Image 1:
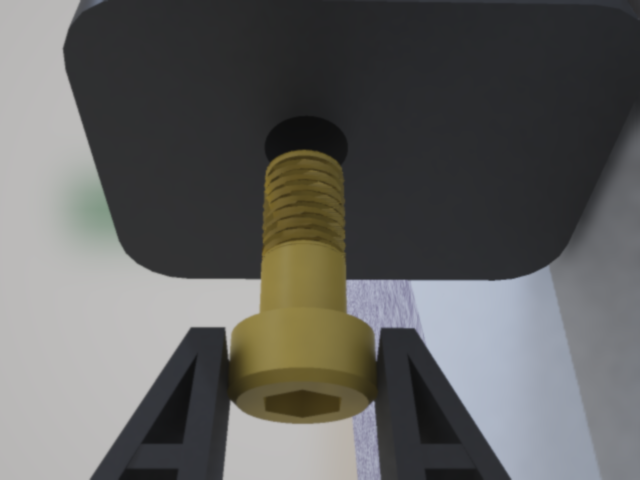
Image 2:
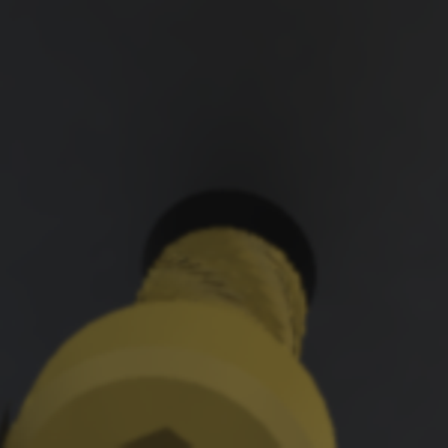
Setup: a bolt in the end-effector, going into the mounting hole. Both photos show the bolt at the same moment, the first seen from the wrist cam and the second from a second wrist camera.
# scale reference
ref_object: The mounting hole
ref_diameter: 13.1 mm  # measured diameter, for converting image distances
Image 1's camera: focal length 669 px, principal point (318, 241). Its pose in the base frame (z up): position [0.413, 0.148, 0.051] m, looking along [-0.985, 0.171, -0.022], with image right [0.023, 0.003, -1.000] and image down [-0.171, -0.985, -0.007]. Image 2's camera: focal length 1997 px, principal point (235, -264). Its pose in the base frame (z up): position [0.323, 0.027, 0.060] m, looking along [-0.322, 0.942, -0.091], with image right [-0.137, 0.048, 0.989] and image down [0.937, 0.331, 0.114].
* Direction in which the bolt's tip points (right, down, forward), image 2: [0.09, -0.04, 0.99]
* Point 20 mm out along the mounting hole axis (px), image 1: (305, 246)
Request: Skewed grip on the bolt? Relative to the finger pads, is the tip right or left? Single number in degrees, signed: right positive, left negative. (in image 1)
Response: 0
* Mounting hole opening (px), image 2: (228, 271)
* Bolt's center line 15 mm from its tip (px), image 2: (199, 383)
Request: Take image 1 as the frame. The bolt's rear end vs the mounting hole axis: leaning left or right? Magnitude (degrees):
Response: 0°
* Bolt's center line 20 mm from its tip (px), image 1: (303, 291)
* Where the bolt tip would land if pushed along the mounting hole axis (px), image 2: (232, 271)
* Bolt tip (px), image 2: (223, 306)
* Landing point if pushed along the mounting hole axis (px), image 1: (304, 149)
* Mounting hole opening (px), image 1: (306, 149)
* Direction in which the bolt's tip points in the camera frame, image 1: [0.00, -0.85, 0.53]
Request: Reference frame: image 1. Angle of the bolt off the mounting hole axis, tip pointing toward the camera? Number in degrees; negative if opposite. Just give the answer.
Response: 9
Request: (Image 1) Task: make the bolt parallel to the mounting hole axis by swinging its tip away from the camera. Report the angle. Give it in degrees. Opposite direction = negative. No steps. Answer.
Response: 9
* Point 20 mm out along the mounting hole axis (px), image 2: (193, 413)
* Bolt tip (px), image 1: (304, 173)
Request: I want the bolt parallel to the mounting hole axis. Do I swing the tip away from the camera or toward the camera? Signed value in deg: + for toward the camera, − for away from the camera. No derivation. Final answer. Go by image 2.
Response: 9
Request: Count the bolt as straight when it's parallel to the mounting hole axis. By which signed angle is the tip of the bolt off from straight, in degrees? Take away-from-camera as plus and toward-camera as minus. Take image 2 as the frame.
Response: +9°
